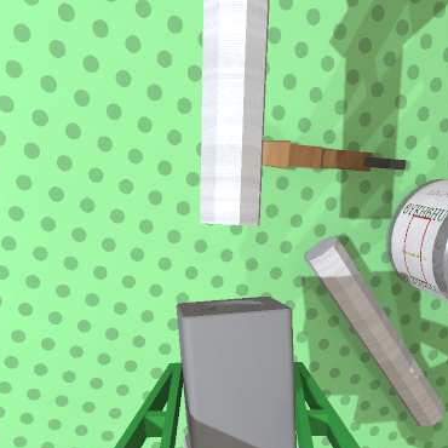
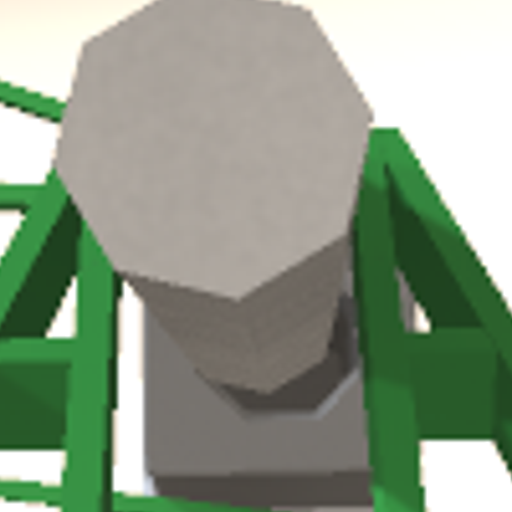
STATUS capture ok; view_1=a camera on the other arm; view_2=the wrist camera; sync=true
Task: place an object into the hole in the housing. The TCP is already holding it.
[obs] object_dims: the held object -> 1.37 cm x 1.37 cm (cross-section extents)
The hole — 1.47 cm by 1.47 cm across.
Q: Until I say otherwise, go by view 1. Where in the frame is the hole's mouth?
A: (230, 305)

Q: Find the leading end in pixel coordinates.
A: (230, 224)

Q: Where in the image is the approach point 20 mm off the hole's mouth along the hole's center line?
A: (225, 223)

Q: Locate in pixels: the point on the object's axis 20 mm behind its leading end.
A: (233, 134)

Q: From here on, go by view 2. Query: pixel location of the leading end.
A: (254, 308)

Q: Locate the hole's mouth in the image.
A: (279, 333)

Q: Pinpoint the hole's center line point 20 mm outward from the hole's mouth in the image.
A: (282, 296)

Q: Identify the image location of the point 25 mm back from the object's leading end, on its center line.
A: (248, 282)

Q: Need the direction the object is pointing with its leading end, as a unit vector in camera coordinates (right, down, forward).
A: [0.02, 0.16, 0.99]

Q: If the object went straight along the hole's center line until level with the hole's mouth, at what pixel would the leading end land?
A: (254, 343)

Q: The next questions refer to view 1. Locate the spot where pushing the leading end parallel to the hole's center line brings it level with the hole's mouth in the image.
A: (235, 306)

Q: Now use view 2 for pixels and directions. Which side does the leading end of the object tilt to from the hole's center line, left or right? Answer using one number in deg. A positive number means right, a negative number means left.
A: 1

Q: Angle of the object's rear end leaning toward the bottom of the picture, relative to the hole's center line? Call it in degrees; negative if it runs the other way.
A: 5

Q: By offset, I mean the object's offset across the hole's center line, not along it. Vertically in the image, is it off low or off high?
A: Low

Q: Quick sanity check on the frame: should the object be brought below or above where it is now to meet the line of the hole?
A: Above

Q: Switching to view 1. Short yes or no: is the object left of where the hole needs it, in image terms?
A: No

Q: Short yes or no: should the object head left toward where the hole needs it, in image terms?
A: Yes

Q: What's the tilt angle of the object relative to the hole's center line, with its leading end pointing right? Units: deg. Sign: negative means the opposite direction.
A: -5

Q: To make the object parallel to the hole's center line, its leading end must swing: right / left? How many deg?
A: right, 5°
